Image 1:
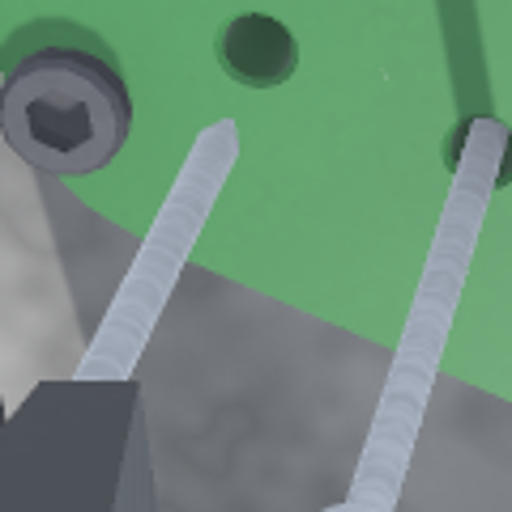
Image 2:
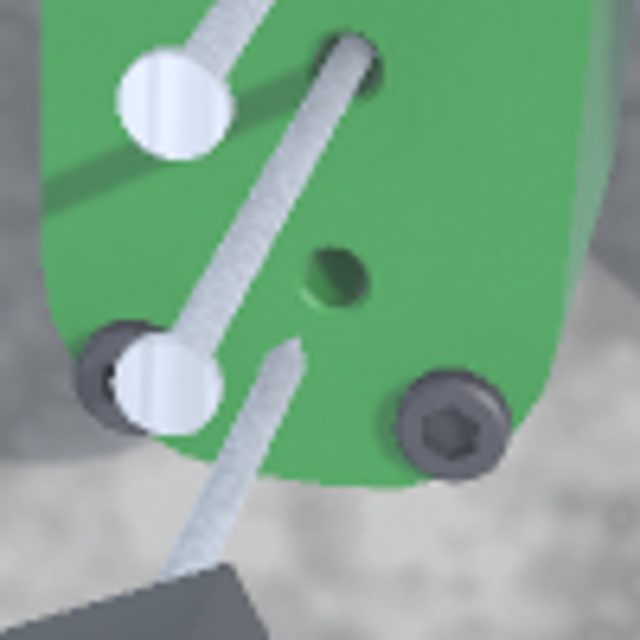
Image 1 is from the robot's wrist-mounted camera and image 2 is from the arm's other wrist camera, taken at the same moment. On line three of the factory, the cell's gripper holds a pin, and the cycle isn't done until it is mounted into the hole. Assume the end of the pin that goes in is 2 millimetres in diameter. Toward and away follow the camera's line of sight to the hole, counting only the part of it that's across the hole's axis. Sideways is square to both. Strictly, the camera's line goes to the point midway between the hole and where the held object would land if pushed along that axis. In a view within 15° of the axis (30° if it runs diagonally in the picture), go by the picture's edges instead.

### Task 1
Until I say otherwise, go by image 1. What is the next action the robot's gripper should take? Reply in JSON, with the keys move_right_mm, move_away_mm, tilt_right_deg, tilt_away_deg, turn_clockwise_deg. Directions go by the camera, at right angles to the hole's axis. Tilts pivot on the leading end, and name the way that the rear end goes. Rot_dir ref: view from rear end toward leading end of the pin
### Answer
{"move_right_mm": -0.4, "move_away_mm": 0.3, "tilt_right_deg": 0, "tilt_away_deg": 0, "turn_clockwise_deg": 0}
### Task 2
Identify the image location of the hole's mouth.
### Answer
[256, 49]
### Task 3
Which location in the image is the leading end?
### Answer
[230, 120]
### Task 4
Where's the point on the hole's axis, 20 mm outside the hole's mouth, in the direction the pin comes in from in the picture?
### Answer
[174, 213]
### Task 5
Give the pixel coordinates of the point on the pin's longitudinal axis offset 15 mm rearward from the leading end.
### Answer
[163, 252]
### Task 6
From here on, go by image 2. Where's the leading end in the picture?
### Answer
[296, 339]
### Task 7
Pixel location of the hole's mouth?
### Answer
[333, 280]
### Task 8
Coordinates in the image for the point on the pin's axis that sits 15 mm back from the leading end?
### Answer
[237, 463]
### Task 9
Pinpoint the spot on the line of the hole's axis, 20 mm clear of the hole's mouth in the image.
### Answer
[260, 433]
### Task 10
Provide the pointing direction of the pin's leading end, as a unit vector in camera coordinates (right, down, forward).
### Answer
[0.00, -0.52, 0.85]
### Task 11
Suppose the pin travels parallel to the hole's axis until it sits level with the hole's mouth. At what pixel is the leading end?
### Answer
[329, 273]
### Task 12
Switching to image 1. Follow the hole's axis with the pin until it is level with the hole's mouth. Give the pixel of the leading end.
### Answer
[266, 48]
